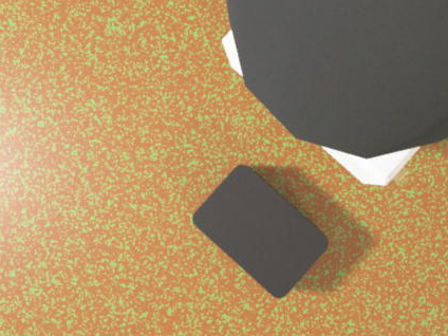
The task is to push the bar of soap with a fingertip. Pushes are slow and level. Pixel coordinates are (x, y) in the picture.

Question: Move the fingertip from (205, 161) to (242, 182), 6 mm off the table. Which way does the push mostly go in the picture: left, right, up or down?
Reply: right

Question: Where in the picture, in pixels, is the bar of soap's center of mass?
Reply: (260, 228)

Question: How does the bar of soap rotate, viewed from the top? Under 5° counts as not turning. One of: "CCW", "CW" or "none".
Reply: CW
